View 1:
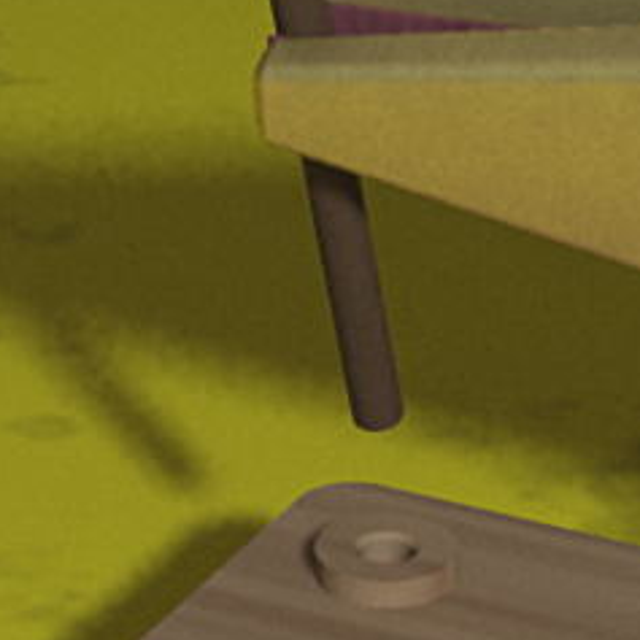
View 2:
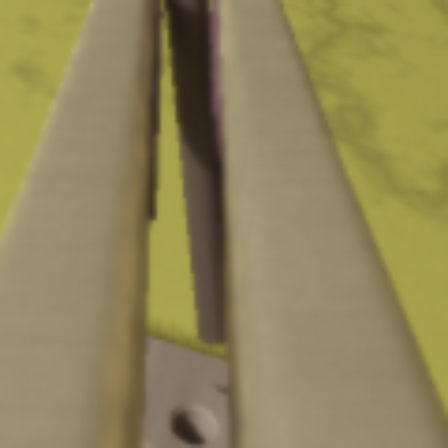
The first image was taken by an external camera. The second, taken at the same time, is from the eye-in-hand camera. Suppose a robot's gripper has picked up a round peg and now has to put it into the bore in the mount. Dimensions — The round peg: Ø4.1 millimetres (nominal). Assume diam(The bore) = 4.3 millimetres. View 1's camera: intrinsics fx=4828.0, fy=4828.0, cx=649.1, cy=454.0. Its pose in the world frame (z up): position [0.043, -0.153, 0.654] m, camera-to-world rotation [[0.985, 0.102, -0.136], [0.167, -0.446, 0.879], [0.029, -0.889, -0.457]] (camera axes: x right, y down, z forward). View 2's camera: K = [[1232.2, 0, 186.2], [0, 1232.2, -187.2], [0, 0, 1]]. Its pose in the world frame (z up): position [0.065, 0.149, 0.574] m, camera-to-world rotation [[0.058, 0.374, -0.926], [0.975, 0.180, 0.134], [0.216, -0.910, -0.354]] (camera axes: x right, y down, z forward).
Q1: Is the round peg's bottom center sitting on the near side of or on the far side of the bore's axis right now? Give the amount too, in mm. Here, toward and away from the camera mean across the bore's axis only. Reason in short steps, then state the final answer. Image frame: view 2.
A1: View 2: bottom at (217, 331), bore at (194, 424)
View 1: bottom at (378, 414), bore at (387, 547)
Let g be the gap along the axis, d the offset away from view 2's camera, and s the offset to the right in view 2
s ≈ -0.4 mm
In view 2 it looks 8.7 mm out along the axis: 0.69 g + 0.72 d = 8.7
In view 1 it looks -0.7 mm across the axis (right is positive): -0.87 d + 0.49 s = -0.7
Solving: g = 12.0 mm, d = 0.6 mm
=> Far side, 0.6 mm
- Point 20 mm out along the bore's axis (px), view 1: (388, 320)
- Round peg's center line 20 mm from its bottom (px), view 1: (340, 221)
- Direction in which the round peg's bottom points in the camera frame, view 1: [0.10, 0.72, 0.68]
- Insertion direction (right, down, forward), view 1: [-0.03, 0.89, 0.46]
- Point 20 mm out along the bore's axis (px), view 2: (238, 274)
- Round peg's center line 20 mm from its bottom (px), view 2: (201, 159)
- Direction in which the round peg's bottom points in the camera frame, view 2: [0.09, 0.95, 0.30]
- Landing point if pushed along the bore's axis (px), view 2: (191, 418)
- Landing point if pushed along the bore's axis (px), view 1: (377, 547)
